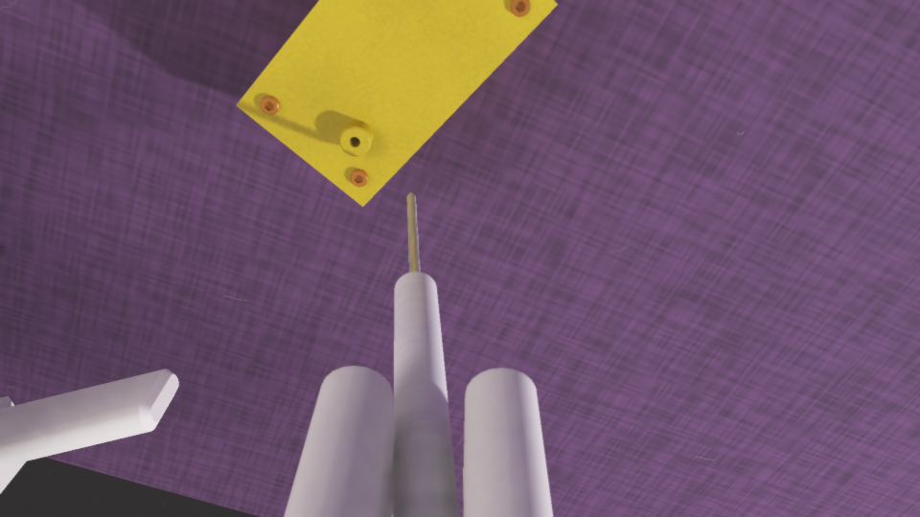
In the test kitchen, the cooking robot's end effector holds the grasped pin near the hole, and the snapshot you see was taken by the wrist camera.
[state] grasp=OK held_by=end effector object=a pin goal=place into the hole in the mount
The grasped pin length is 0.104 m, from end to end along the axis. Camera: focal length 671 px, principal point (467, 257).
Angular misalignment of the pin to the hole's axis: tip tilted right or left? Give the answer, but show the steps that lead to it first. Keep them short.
Tip at (411, 192)
50 mm back along its center line: (417, 320)
If it were straight, that would be at (387, 325)
The difference has a component of 26.3 px right
At about 6.47 px/mm, that's 26.3 / 6.47 = 4.1 mm
Its rear end leans asin(4.1 / 50) = 5° that way, so its tip points left
Answer: left

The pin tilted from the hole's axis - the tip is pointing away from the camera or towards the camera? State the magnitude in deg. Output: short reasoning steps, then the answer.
If it were straight, the pin would be seen about 25° from end-on
It's seen about 23° from end-on
Its rear end leans 25 - 23 = 2° towards the camera, so its tip points away from the camera
Answer: away, 2 degrees

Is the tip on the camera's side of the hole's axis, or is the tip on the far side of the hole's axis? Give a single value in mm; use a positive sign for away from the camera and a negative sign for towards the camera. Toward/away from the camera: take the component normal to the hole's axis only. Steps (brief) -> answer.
Tip at (411, 192), hole at (354, 142)
Gap along the axis ≈ 7.5 mm
Pushed straight in, it lands at (413, 178)
Its miss has a component of 18.0 px away from the camera
Scale that way ≈ 4.11 px/mm
Offset = 18.0 / 4.11 = 4.4 mm
Answer: 4.4

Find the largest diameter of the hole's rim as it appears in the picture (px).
11 px

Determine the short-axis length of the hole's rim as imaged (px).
10 px

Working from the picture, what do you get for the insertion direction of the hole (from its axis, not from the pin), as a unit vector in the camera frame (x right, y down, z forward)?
[0.00, -0.50, 0.87]

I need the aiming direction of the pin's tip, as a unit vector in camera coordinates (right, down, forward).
[-0.09, -0.48, 0.87]

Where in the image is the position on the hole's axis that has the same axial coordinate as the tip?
(349, 154)
